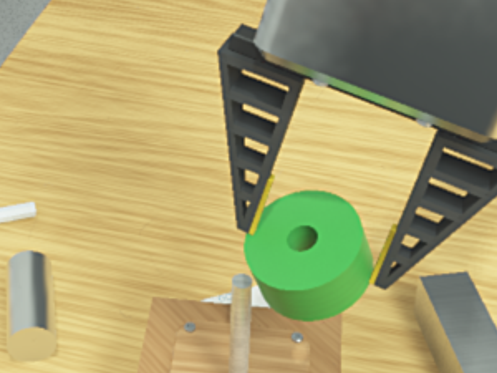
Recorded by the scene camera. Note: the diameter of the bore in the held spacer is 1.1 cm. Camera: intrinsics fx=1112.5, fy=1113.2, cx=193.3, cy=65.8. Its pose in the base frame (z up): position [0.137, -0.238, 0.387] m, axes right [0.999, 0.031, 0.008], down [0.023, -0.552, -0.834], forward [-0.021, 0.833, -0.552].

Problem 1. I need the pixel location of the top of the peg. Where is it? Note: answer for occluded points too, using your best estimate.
(242, 280)
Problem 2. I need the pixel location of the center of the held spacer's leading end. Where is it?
(315, 270)
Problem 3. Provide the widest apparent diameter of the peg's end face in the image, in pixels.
21 px
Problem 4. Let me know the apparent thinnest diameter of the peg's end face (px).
15 px
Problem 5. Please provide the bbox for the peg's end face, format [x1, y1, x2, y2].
[231, 273, 252, 288]
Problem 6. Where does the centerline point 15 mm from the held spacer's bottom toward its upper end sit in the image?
(305, 245)
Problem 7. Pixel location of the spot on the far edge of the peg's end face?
(242, 273)
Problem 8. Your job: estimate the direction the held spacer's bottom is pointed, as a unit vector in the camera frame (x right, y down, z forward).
[0.30, 0.69, 0.66]
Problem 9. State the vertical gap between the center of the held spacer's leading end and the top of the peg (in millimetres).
7.4 mm
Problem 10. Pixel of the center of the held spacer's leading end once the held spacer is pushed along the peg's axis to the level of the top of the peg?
(313, 285)
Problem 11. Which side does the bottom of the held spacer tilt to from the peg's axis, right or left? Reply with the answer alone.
Right
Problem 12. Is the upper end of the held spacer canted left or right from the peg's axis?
Left
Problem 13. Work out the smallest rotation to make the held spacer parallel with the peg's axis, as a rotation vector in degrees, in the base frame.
[-10, 18, 0]
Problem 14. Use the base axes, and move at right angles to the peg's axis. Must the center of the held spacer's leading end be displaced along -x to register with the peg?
Yes
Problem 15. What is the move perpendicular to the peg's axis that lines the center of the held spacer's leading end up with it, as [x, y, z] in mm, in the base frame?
[-25.6, 1.3, 0.0]
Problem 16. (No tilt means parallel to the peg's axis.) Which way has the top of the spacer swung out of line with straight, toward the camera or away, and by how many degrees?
Toward the camera, 12°
